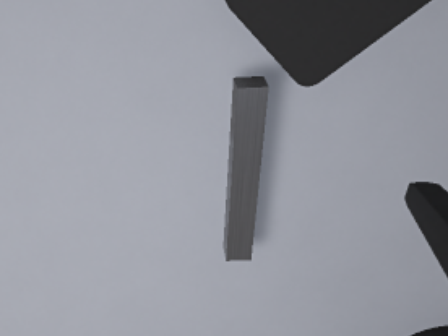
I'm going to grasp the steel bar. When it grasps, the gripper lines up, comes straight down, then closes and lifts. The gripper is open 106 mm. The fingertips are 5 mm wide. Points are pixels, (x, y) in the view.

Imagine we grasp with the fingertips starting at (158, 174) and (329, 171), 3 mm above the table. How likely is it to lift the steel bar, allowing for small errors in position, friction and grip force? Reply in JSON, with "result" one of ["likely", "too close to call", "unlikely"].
{"result": "likely"}
